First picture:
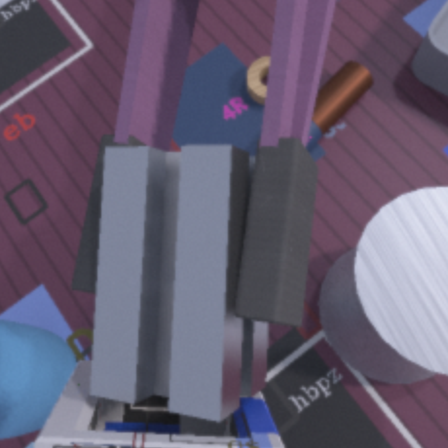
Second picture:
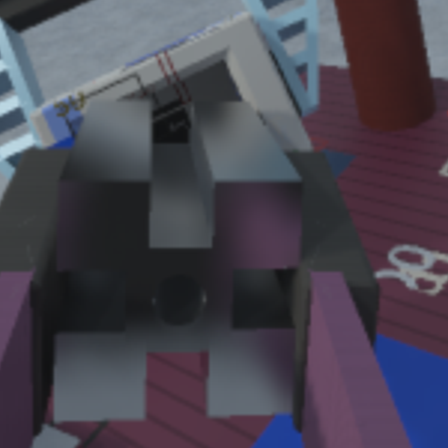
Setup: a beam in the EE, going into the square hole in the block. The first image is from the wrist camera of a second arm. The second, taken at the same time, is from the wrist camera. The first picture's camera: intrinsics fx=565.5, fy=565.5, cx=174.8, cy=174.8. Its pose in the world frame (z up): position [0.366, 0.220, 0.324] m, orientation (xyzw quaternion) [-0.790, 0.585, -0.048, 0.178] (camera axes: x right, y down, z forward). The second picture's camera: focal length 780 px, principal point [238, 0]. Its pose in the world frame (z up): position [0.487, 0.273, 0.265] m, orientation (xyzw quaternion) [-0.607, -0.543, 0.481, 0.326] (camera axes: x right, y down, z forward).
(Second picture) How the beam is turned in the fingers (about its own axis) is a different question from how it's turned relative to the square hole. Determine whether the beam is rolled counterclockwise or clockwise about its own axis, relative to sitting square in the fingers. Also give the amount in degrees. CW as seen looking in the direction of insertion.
0°
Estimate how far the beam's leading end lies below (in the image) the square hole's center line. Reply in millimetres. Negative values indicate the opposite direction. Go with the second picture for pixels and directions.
2
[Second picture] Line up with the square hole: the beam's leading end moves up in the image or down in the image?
Up
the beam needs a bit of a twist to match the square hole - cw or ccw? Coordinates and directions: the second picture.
ccw
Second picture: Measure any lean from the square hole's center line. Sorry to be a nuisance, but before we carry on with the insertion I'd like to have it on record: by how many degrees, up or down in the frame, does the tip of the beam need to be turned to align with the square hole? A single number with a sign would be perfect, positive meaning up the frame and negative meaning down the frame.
-4°
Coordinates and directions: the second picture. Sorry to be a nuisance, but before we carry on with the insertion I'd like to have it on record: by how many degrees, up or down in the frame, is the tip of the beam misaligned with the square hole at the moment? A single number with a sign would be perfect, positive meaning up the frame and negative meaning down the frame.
+4°
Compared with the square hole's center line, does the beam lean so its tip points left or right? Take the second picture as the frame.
Left
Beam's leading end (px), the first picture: [182, 390]
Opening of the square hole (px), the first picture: [164, 400]
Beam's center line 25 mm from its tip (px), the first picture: [187, 278]
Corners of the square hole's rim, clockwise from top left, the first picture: [104, 374], [226, 380], [241, 433], [85, 426]
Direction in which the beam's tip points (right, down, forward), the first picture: [-0.05, 0.99, -0.09]
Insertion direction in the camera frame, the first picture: [-0.05, 1.00, -0.02]
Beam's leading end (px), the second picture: [168, 177]
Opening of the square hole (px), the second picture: [186, 165]
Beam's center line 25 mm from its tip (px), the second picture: [172, 221]
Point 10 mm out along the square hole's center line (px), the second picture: [187, 176]
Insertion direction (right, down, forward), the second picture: [-0.08, 0.01, 1.00]
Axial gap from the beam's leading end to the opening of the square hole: 2 mm
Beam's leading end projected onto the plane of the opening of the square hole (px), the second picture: [168, 175]
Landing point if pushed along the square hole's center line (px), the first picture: [182, 400]
